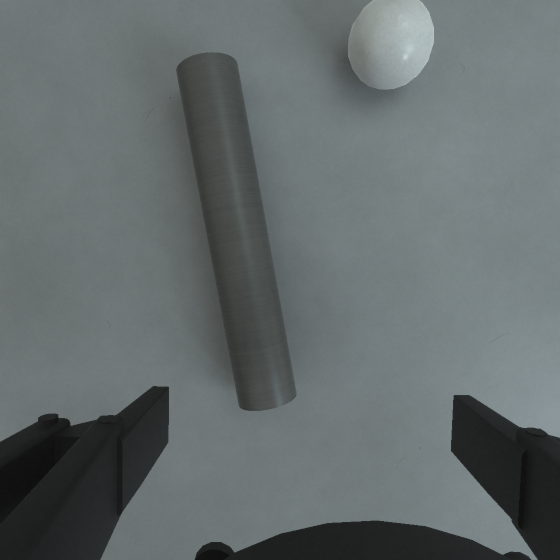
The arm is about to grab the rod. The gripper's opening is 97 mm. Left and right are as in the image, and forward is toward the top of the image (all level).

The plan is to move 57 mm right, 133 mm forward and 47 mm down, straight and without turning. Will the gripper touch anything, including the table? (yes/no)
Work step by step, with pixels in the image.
Path of the gripper's tip: (309, 419) to (433, 82)
Height above the table: 44 mm to -3 mm
After 62 mm, a finger hits the rod at (233, 230).
Answer: yes

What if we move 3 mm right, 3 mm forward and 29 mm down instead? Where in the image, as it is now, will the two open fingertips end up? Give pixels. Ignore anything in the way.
(195, 380) and (429, 387)

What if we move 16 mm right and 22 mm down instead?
(225, 393) and (469, 400)

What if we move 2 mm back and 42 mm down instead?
(194, 383) and (411, 390)

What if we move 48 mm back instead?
(170, 548) and (448, 557)
